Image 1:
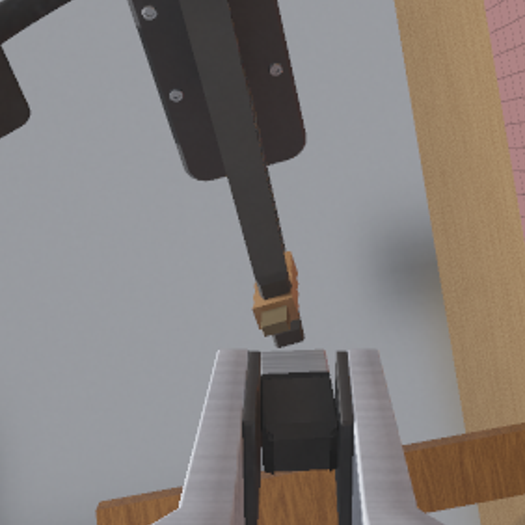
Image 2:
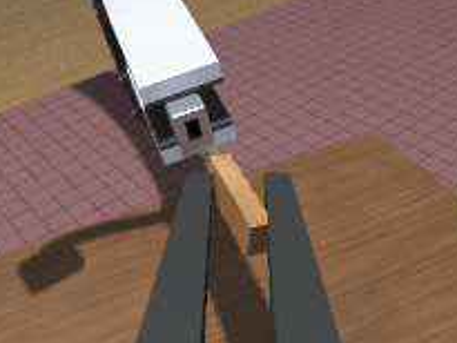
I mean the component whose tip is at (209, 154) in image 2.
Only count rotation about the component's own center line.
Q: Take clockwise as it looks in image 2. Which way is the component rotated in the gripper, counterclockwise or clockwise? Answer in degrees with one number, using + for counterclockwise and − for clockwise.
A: -6.4
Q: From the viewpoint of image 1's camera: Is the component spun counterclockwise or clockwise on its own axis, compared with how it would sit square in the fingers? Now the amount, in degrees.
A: counterclockwise, 6.4°
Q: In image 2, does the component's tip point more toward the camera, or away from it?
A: away
